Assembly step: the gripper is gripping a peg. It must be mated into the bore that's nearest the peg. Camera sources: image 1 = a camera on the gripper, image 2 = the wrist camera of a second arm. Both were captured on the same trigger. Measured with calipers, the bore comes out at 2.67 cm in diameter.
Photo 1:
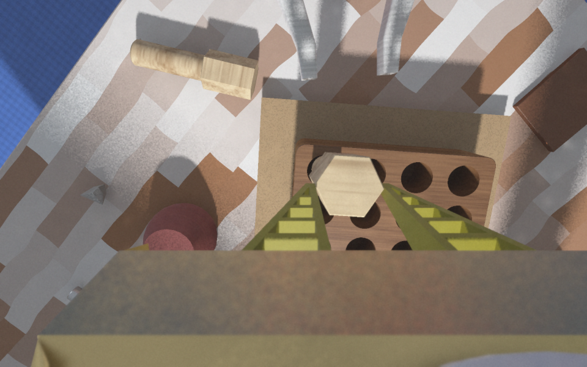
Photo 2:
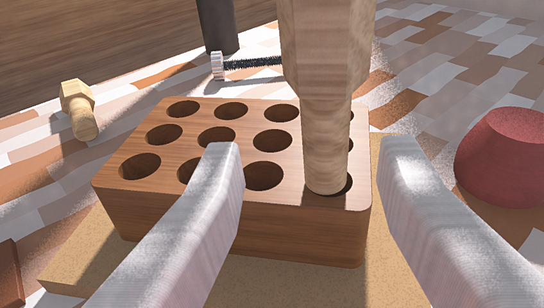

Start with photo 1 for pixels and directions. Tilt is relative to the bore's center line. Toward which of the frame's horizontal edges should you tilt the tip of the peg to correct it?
Toward the top edge

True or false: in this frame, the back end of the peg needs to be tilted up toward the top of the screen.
False

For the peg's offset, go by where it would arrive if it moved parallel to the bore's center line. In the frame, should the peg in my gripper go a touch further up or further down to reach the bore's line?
down

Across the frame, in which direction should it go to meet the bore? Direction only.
left
